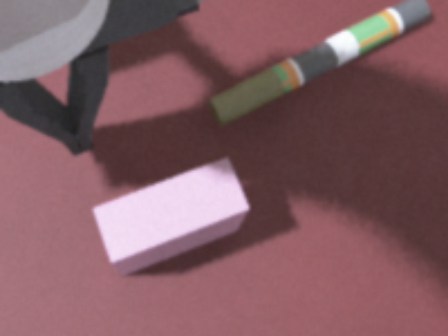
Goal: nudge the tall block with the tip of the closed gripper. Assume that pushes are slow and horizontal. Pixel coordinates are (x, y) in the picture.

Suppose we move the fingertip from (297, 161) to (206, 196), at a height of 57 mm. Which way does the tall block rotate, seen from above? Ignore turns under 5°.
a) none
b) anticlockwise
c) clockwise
a
